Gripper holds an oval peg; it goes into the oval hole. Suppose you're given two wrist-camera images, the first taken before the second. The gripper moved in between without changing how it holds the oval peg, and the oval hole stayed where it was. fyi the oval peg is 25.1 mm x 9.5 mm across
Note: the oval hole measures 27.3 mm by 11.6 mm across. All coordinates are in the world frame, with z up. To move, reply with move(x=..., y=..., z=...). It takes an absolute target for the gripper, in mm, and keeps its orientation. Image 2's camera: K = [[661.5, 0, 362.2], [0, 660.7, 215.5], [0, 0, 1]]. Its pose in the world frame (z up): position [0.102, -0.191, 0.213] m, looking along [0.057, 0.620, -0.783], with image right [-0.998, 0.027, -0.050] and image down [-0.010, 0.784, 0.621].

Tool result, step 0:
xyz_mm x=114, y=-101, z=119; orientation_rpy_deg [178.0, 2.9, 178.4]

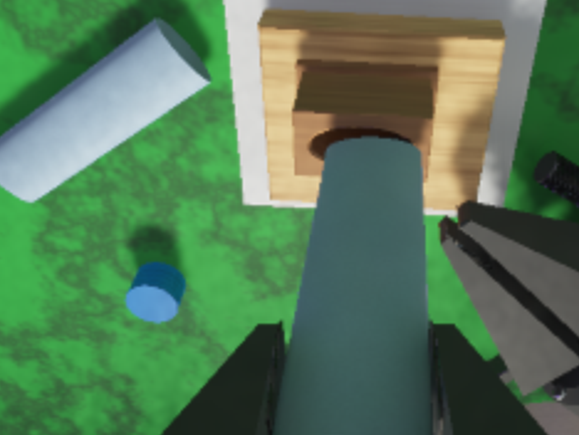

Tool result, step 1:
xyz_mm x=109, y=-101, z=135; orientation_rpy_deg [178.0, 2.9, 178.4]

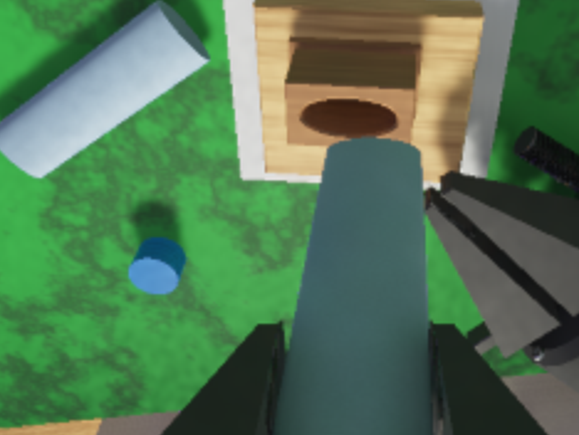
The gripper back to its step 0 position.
move(x=114, y=-101, z=119)

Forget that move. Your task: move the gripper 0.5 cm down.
move(x=109, y=-101, z=130)
